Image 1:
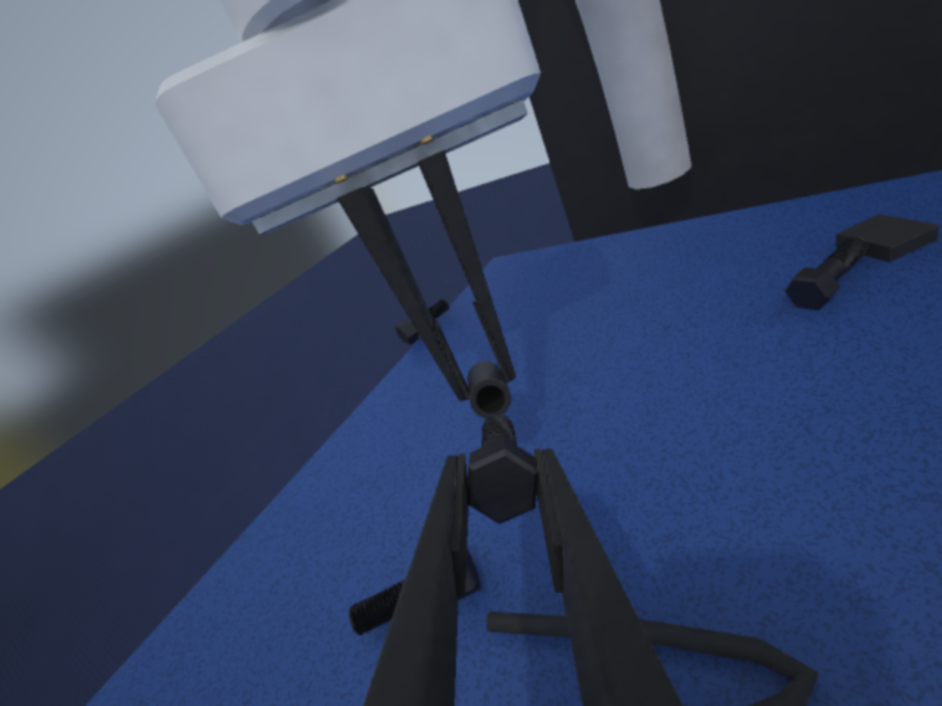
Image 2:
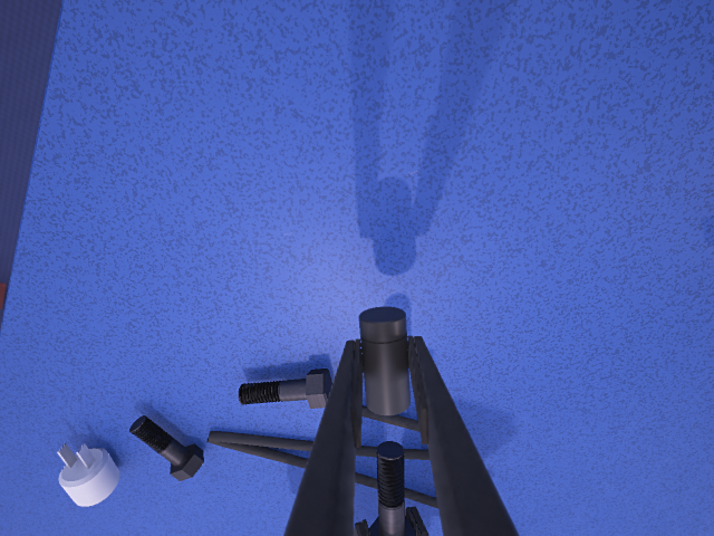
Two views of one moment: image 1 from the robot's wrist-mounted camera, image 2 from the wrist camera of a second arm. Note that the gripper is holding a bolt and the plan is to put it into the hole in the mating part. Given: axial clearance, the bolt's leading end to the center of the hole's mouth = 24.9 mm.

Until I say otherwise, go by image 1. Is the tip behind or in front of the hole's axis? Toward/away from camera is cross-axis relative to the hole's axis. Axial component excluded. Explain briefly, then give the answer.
Image 1: tip at (497, 428), hole at (490, 399)
Image 2: tip at (390, 449), hole at (388, 402)
Let g be the gap along the axis, d the offset away from image 1's camera, and s the offset to the right in image 1
s ≈ 0.0 mm
In image 1 it looks 11.2 mm out along the axis: 0.29 g + 0.96 d = 11.2
In image 2 it looks 18.6 mm out along the axis: 0.83 g - 0.54 d - 0.09 s = 18.6
Solving: g = 25.1 mm, d = 4.1 mm
Final answer: behind
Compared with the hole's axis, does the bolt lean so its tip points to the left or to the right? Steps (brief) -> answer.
Tip at (497, 428)
50 mm back along its center line: (502, 487)
If it were straight, that would be at (514, 493)
The difference has a component of 10.1 px to the left
At about 3.74 px/mm, that's 10.1 / 3.74 = 2.7 mm
Its back end leans asin(2.7 / 50) = 3° that way, so its tip points to the right
Final answer: right
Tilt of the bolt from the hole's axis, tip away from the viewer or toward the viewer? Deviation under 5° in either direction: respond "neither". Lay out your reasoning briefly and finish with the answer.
If it were straight, the bolt would be seen about 21° from end-on
It's seen about 18° from end-on
Its back end leans 21 - 18 = 3° toward the viewer, so its tip points away from the viewer
Final answer: neither
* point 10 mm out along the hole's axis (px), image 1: (492, 406)
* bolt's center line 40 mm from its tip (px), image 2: (391, 529)
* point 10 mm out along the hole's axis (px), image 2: (389, 424)
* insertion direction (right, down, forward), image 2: [-0.08, -0.97, -0.23]
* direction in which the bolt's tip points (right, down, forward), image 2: [-0.03, -0.98, -0.17]
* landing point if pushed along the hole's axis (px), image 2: (386, 396)
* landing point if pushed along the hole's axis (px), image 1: (492, 408)
